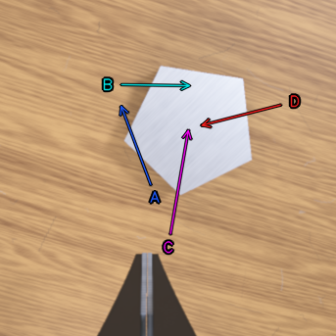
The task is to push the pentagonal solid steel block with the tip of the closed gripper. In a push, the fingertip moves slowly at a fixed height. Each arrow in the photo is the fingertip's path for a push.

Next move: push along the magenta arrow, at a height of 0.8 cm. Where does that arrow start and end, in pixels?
From (170, 234) to (188, 130)

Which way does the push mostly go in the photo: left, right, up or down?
up

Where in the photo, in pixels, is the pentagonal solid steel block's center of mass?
(190, 127)

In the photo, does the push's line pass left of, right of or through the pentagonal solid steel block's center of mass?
Through it

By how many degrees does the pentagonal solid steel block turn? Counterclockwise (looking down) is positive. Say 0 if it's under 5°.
0
